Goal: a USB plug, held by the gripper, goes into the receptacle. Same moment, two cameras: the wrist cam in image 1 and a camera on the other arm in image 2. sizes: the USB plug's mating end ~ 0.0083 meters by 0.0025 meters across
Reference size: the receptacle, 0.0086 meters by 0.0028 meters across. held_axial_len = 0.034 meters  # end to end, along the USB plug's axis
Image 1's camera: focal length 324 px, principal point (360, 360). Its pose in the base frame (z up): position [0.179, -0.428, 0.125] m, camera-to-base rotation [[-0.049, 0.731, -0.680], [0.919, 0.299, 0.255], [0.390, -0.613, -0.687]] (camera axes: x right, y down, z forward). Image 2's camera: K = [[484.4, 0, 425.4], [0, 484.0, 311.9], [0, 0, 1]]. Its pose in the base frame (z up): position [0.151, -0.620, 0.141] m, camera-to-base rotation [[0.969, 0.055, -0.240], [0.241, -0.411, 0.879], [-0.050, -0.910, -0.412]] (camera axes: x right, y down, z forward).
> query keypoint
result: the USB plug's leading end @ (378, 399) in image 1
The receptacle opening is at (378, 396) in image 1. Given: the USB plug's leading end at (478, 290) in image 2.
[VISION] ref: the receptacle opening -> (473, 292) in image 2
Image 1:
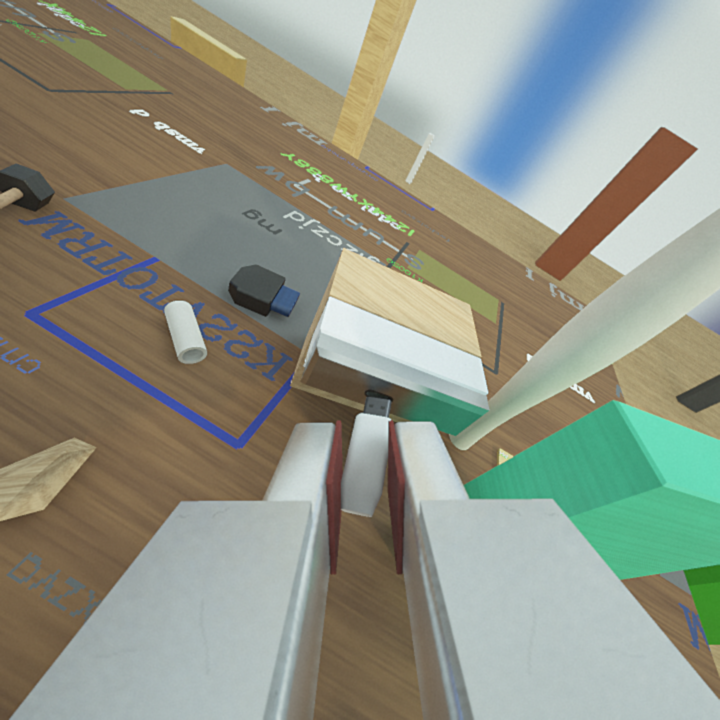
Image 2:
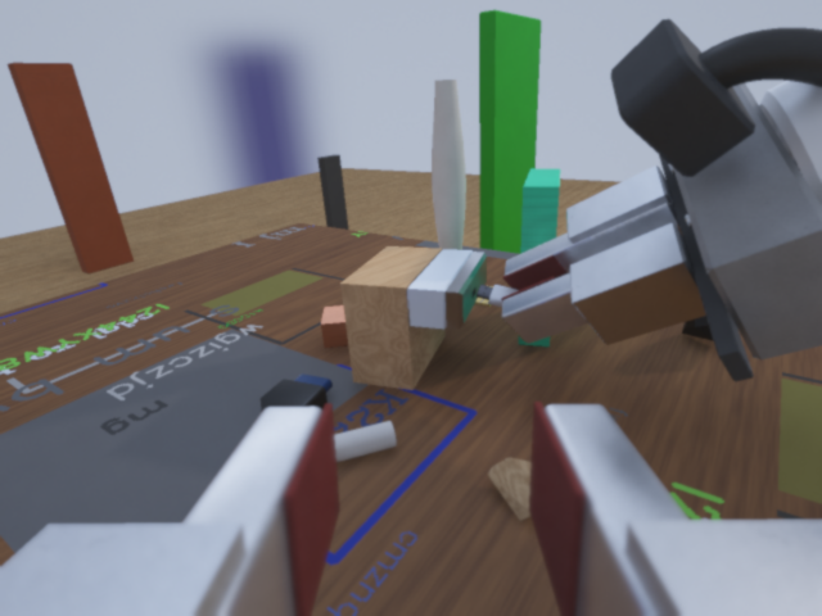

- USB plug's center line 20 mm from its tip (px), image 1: (366, 459)
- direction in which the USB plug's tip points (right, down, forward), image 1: [0.20, -0.80, 0.57]
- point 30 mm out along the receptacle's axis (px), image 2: (533, 296)
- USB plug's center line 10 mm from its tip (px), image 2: (497, 295)
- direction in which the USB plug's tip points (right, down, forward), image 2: [-0.94, -0.25, 0.24]
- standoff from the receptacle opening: 2.6 mm
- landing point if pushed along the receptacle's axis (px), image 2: (473, 290)
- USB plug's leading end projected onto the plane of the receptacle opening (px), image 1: (379, 393)
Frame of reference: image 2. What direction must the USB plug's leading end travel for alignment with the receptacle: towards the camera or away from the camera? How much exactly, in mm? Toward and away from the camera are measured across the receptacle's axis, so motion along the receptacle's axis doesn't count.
1.1 mm away
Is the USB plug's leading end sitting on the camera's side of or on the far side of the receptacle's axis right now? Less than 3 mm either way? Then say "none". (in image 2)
none
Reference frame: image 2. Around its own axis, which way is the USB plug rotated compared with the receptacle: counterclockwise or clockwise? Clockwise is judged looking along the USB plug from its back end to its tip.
counterclockwise
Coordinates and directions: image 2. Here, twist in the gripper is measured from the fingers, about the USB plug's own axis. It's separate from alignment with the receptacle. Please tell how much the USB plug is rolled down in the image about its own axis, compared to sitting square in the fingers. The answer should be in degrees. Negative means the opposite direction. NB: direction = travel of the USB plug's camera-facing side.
+2
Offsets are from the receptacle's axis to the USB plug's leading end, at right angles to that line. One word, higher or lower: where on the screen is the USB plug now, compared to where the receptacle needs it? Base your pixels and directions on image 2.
higher
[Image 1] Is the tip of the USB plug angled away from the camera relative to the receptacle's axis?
no
